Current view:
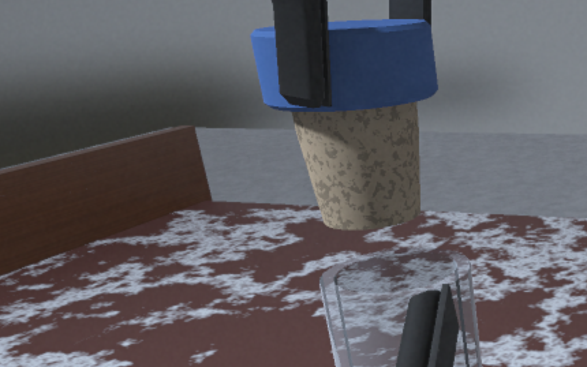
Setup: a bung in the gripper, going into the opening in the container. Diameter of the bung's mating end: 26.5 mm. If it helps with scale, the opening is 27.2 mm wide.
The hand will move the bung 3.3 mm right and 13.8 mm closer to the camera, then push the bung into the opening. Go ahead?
Yes. It's already straight, so go ahead.

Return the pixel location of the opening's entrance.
(396, 271)

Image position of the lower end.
(372, 216)

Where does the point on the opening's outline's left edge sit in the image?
(333, 279)

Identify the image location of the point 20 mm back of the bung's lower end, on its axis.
(359, 130)

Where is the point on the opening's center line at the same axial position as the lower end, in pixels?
(390, 230)
